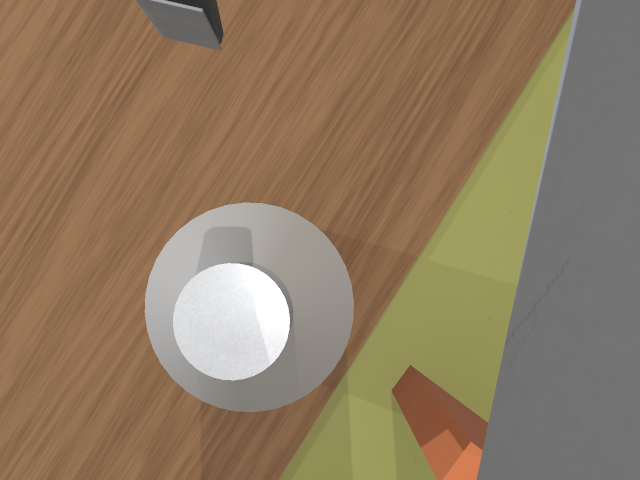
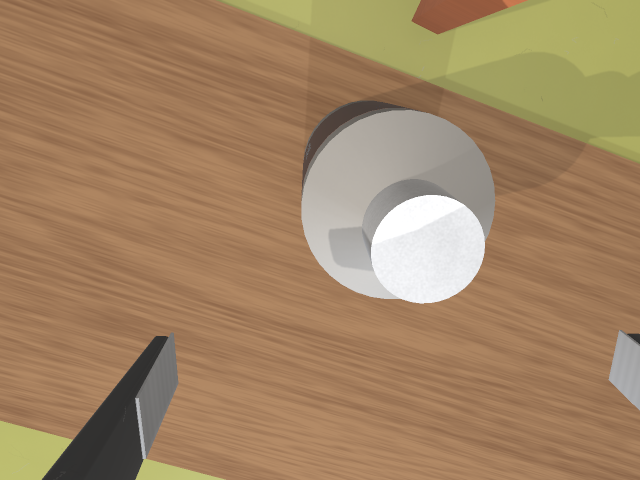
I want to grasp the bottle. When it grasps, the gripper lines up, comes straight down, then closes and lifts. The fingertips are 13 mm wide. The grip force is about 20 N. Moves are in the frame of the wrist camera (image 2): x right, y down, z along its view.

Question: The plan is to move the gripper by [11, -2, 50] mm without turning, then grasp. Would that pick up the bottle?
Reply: No.

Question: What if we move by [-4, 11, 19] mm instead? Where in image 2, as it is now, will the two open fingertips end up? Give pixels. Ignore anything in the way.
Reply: [182, 381] and [558, 378]

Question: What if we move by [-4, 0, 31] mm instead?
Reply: [195, 332] and [537, 330]
